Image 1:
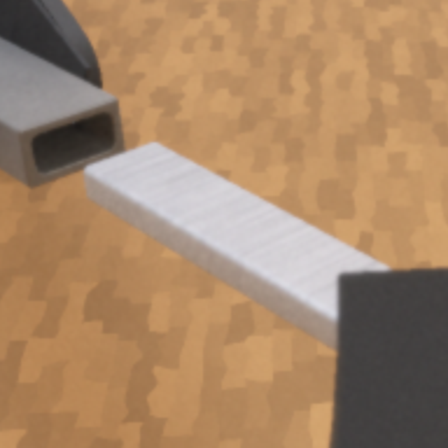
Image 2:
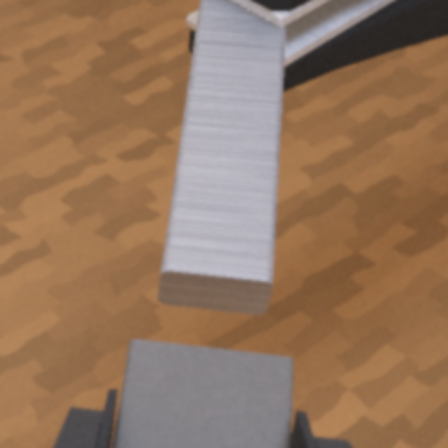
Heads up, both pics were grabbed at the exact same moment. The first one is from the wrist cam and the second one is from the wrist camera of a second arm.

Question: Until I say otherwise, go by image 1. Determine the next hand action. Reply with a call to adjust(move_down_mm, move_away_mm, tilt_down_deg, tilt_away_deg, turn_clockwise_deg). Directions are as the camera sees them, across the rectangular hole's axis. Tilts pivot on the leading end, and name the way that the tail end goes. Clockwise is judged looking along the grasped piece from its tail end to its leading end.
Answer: adjust(0.0, 0.0, 0, 0, 0)
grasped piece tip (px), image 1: (123, 170)
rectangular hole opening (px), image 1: (75, 143)
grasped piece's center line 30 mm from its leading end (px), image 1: (267, 253)
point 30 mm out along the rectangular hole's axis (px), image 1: (206, 218)
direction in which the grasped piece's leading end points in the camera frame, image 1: [-0.72, -0.43, 0.55]
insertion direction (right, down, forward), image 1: [-0.72, -0.43, 0.55]
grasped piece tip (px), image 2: (213, 293)
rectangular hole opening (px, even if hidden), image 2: (205, 375)
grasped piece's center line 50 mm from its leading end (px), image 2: (239, 36)
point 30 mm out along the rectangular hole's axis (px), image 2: (224, 185)
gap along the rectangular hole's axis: 11.8 mm
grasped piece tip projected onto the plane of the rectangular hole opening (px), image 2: (205, 375)
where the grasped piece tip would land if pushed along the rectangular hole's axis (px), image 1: (75, 143)
